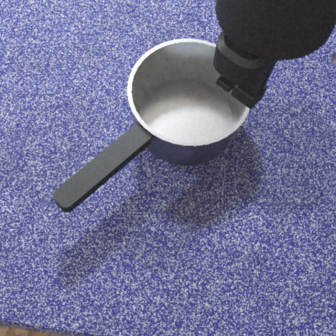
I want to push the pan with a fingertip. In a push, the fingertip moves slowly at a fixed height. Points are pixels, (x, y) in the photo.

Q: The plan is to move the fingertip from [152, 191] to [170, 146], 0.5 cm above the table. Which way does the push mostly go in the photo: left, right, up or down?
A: up

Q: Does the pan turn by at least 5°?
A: No.
